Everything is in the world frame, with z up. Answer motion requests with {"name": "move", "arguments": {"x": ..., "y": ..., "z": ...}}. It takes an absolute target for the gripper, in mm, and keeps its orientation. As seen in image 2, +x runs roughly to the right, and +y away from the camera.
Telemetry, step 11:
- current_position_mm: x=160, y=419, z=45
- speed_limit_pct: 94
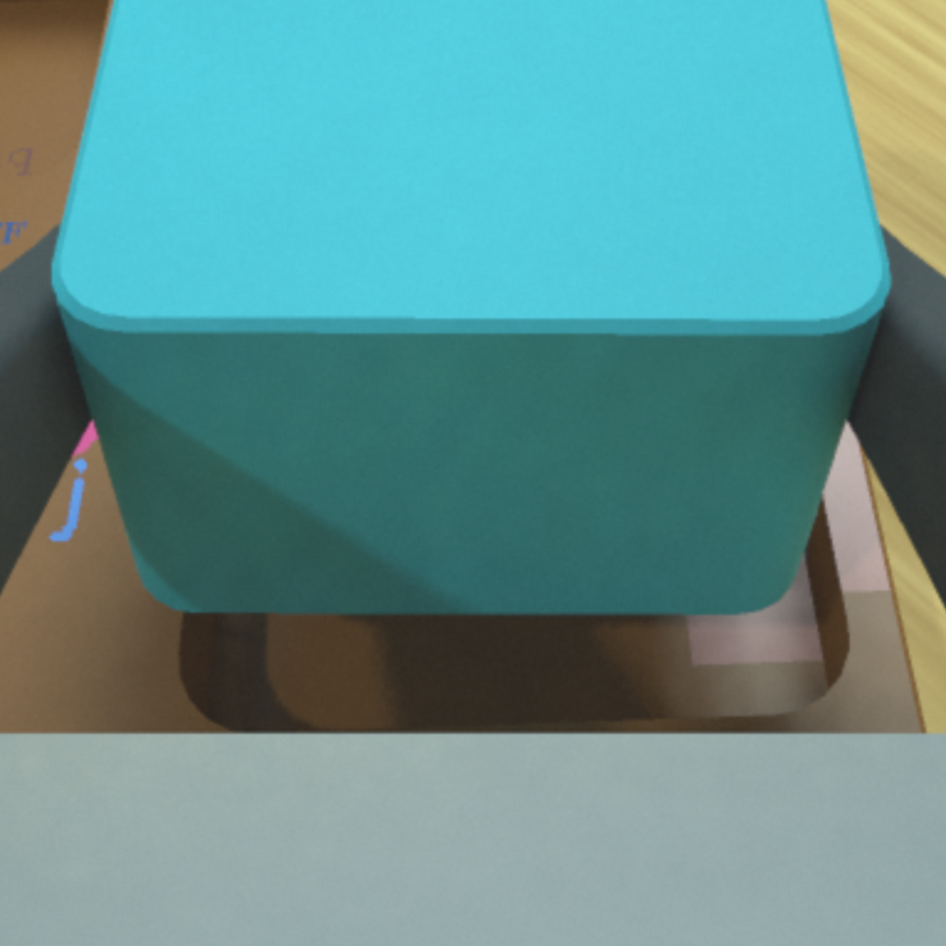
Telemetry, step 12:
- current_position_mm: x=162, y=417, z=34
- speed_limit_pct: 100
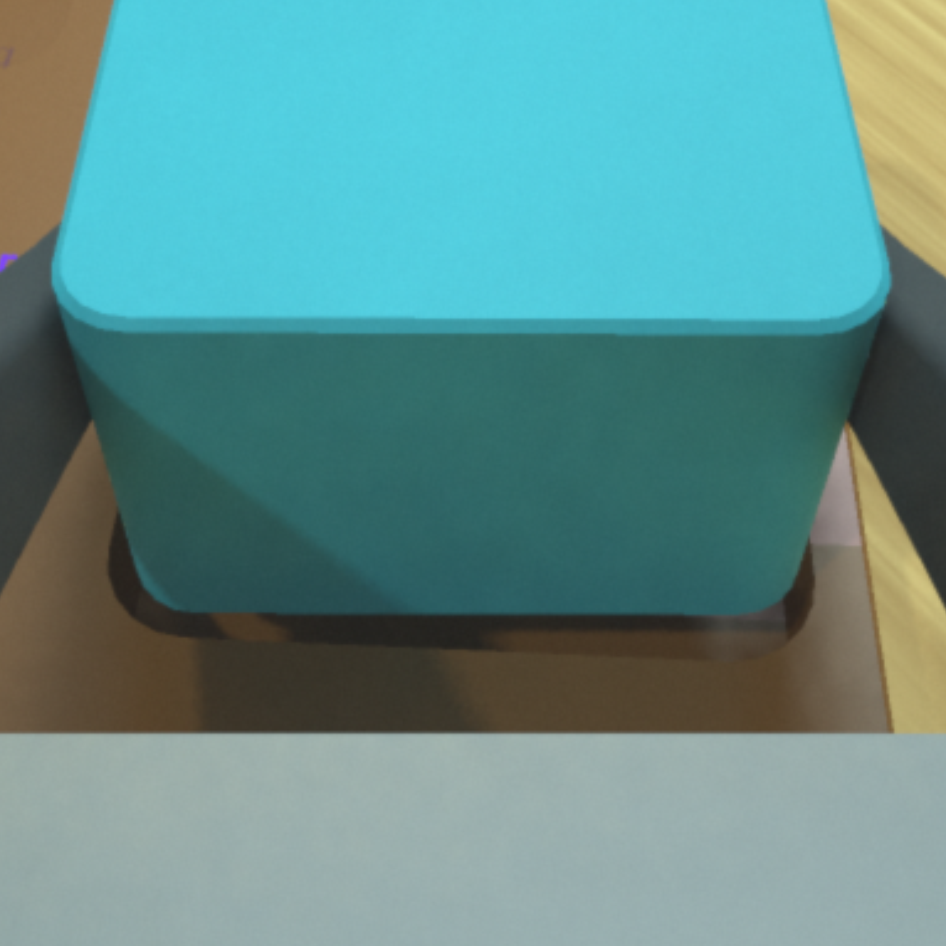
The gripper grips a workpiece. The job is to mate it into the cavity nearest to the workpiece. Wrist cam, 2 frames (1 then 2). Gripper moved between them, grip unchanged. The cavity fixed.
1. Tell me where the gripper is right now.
x=162, y=417, z=34
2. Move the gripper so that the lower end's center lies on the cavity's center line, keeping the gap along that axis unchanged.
{"name": "move", "arguments": {"x": 162, "y": 417, "z": 34}}
